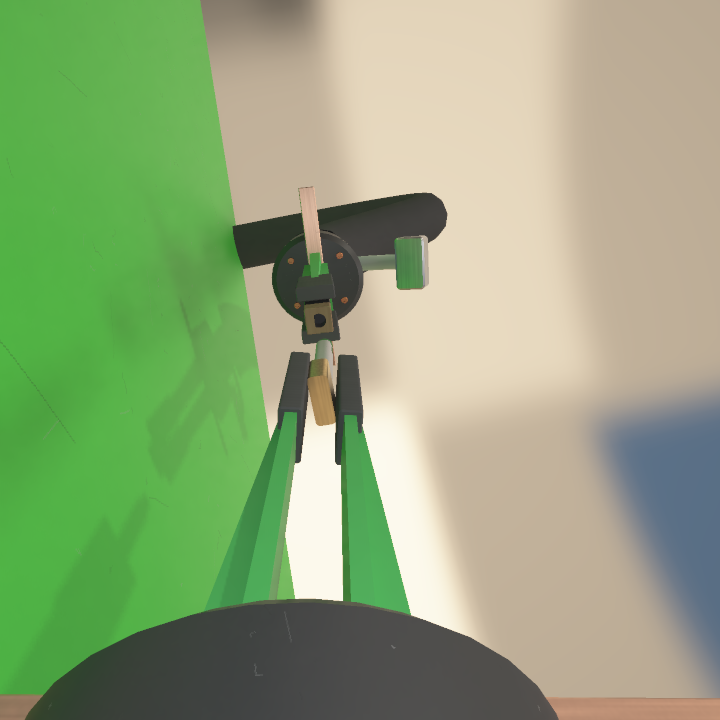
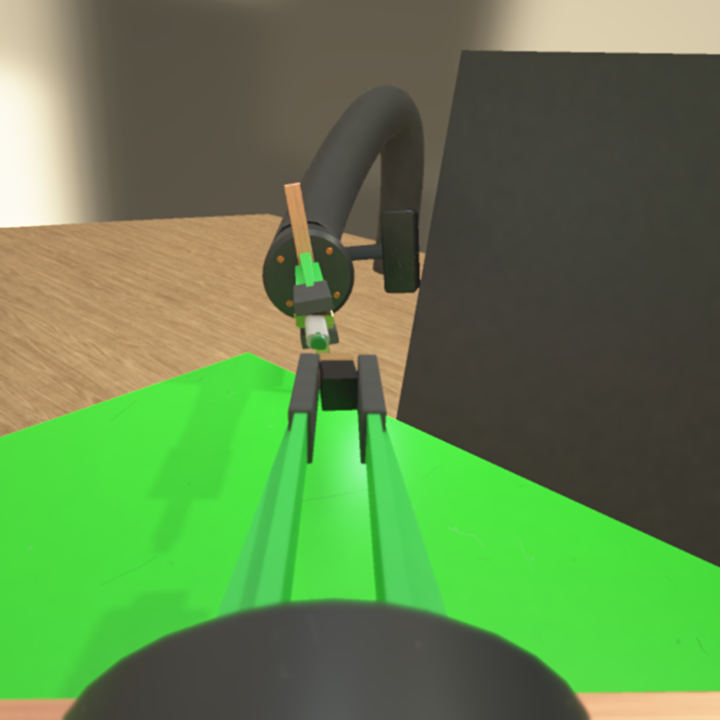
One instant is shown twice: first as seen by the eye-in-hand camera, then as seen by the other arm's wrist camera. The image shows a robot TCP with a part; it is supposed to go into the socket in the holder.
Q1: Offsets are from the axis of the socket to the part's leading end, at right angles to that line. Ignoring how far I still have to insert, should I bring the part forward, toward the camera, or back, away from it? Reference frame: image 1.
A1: I should bring it forward.
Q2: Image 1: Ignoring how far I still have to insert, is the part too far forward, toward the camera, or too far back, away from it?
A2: It's too far back.
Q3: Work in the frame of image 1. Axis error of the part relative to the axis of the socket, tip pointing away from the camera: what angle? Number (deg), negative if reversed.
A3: 0
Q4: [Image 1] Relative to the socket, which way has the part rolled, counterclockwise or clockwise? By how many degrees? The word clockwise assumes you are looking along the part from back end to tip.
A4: counterclockwise, 3°
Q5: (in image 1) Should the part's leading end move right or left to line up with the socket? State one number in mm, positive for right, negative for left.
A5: -2
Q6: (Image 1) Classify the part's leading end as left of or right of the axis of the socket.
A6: right
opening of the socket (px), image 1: [318, 320]
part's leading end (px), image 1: [324, 345]
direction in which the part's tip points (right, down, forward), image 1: [-0.05, -0.38, 0.92]
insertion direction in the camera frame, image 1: [-0.09, -0.38, 0.92]
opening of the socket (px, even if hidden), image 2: [334, 368]
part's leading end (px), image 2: [318, 345]
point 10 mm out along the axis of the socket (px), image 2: [333, 358]
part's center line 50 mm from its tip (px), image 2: [314, 316]
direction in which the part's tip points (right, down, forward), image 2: [0.13, 0.34, -0.93]
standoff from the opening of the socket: 21 mm
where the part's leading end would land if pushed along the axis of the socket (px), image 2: [321, 364]
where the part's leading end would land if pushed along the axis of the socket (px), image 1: [323, 330]
